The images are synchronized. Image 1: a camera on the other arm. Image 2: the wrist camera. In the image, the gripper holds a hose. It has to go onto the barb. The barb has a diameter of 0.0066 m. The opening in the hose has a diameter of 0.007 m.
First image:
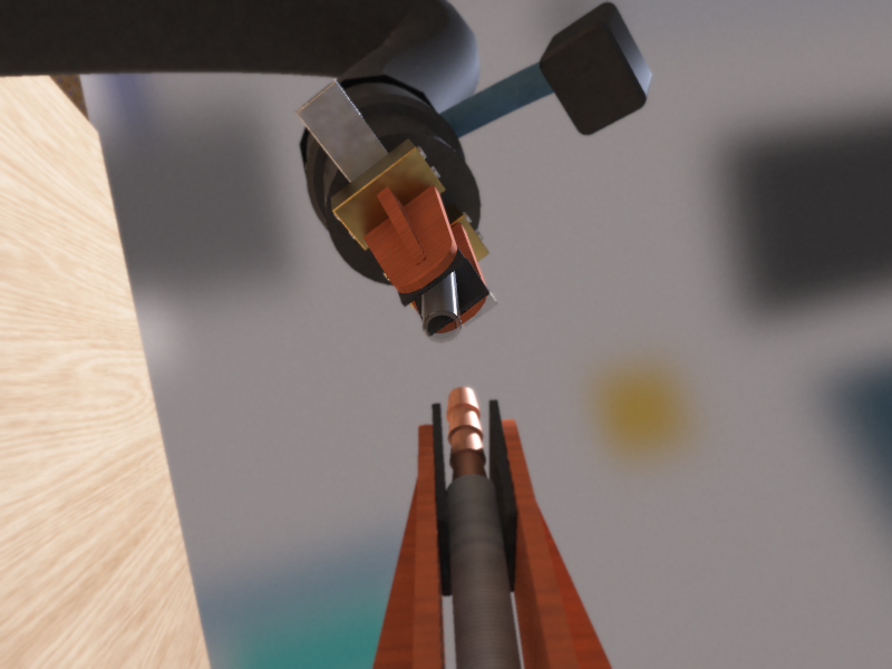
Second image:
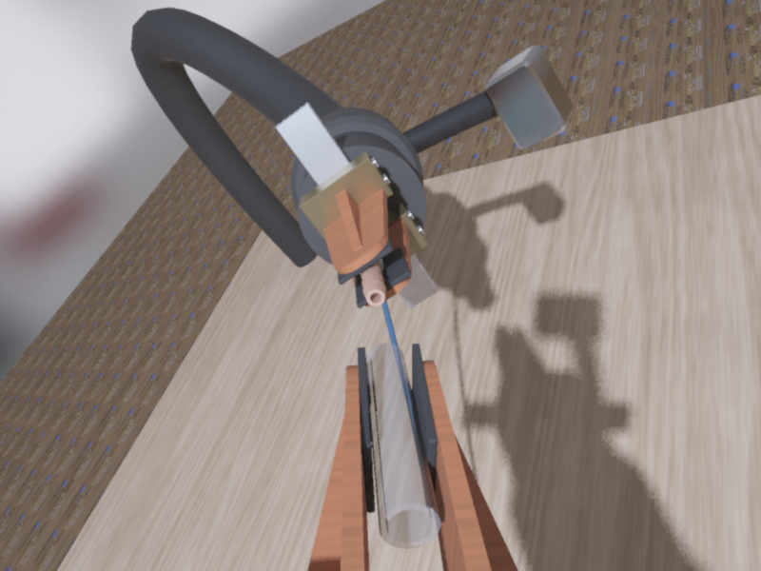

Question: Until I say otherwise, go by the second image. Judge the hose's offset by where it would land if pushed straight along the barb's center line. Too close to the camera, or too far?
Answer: Too far.
